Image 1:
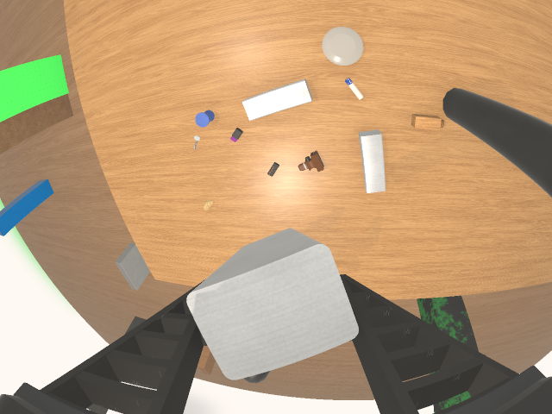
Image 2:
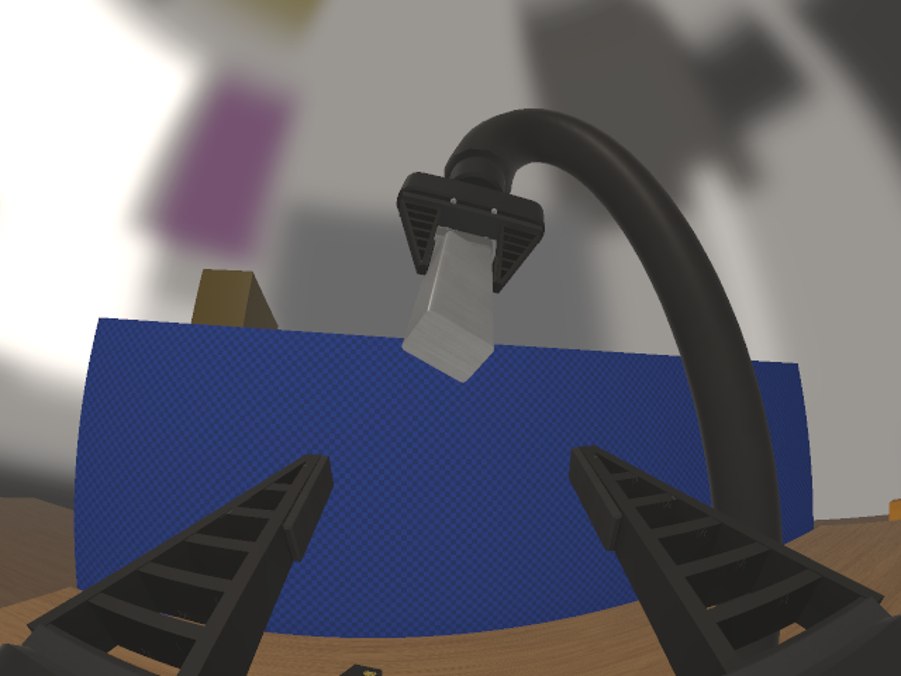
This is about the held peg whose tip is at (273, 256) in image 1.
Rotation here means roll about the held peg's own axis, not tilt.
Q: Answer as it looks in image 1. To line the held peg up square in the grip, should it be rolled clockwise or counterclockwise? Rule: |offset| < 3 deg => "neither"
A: Clockwise
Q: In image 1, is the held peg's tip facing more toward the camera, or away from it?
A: Away
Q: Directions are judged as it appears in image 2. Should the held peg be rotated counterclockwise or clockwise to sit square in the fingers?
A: Counterclockwise
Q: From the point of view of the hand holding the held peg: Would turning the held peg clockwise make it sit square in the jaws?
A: Yes
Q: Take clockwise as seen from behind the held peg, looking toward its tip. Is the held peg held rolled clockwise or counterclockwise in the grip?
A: Counterclockwise
